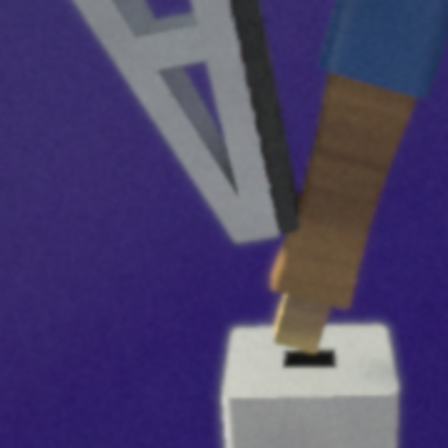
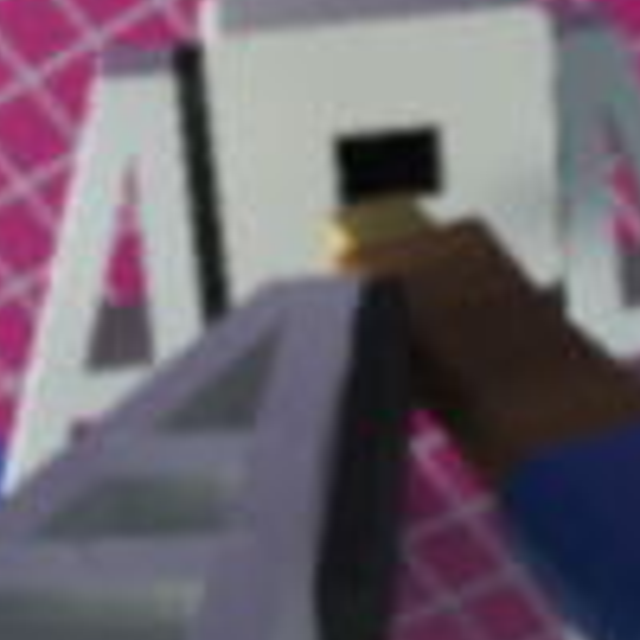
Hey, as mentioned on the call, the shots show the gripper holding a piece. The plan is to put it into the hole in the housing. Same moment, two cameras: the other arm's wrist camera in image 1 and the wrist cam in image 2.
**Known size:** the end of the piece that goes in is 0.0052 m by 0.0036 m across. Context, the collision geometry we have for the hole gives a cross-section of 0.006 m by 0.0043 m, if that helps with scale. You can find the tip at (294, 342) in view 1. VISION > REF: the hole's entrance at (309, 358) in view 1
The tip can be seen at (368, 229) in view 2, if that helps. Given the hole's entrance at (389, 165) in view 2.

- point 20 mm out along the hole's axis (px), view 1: (306, 199)
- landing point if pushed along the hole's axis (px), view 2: (363, 204)
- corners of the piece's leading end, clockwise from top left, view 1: (273, 330), (315, 340), (316, 354), (272, 343)
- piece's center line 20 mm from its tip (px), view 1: (342, 181)
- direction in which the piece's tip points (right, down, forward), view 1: [-0.27, 0.85, 0.46]
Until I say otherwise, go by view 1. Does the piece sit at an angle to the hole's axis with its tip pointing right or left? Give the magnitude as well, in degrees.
17° left
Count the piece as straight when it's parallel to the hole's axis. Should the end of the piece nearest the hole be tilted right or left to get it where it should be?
right
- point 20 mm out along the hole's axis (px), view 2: (426, 325)
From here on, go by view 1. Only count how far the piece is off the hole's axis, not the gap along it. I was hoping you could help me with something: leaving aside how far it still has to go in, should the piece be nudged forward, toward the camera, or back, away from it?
back
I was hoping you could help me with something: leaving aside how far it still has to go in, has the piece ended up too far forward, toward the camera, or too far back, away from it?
forward
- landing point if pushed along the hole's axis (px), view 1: (295, 368)
